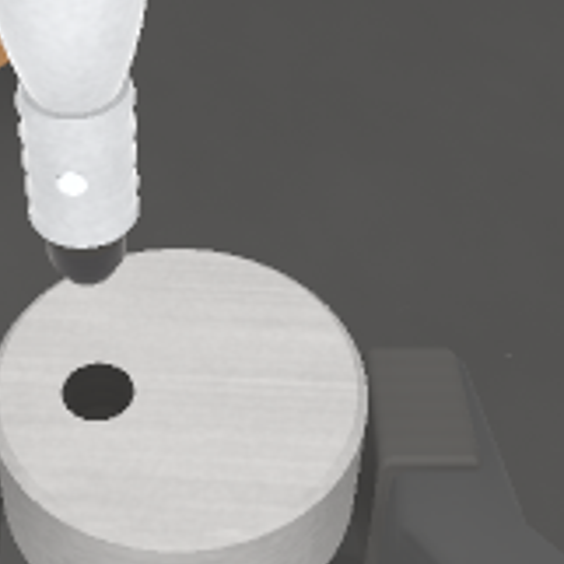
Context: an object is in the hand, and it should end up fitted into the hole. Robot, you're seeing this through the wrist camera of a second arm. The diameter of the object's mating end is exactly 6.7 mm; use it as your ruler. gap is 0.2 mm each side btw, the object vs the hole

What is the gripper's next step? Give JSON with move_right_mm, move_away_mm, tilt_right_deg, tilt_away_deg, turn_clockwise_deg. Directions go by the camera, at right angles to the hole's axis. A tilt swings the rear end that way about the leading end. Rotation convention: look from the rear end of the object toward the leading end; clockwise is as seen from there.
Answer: {"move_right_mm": -0.1, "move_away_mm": 0.0, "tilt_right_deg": 0, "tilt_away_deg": 0, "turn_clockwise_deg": 0}
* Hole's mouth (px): (98, 391)
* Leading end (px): (88, 265)
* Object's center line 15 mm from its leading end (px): (78, 136)
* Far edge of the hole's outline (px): (95, 363)
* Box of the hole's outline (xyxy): [61, 363, 134, 421]
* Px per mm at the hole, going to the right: 10.4
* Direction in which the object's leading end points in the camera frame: [0.02, 0.65, 0.76]
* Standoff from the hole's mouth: 17.9 mm
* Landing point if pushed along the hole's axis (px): (98, 391)
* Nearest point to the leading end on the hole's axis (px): (87, 265)
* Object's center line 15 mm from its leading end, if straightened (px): (77, 135)
